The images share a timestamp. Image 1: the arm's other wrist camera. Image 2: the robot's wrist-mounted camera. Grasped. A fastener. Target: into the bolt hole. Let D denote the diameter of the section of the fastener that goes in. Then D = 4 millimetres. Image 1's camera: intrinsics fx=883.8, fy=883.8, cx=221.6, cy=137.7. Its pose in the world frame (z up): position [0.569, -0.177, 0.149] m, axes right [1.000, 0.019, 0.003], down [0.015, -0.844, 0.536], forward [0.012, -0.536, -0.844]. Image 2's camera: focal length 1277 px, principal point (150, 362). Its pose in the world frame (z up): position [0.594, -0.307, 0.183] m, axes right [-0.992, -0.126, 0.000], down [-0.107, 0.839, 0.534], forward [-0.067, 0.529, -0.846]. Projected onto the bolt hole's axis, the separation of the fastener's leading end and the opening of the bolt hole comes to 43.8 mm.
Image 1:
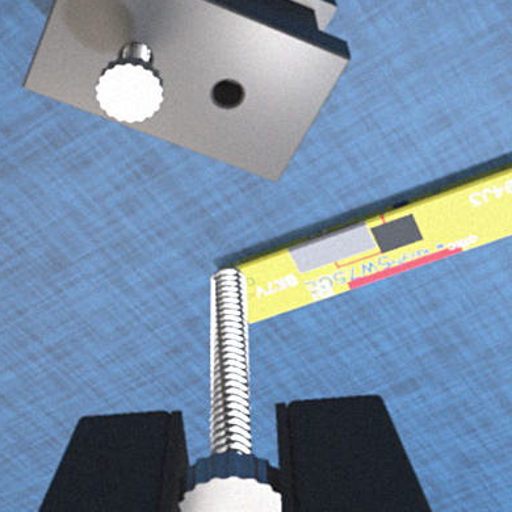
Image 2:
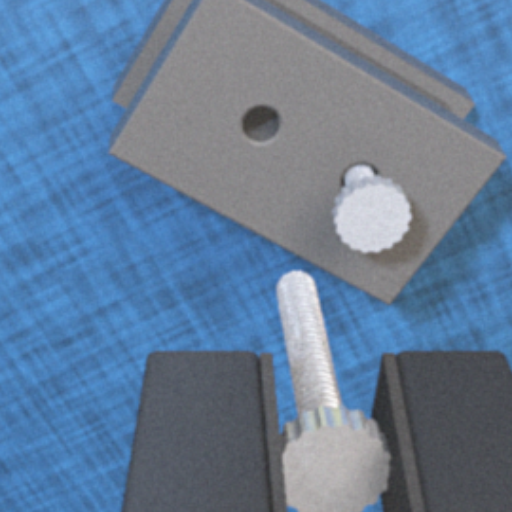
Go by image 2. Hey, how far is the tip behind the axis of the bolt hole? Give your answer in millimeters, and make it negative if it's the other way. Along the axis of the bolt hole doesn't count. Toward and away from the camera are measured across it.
-0.1
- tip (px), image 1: (228, 277)
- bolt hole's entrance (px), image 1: (227, 94)
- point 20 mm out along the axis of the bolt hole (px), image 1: (228, 164)
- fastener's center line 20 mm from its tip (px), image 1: (230, 412)
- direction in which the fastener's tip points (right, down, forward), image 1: [0.00, -0.54, 0.84]
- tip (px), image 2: (295, 287)
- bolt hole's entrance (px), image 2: (261, 125)
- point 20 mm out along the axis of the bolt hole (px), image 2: (273, 190)
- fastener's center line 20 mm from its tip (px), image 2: (317, 397)
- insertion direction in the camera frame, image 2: [0.00, -0.53, 0.85]
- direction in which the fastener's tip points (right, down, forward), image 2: [0.00, -0.53, 0.85]
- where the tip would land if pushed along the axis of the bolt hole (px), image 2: (263, 124)
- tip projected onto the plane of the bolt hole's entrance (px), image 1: (226, 95)
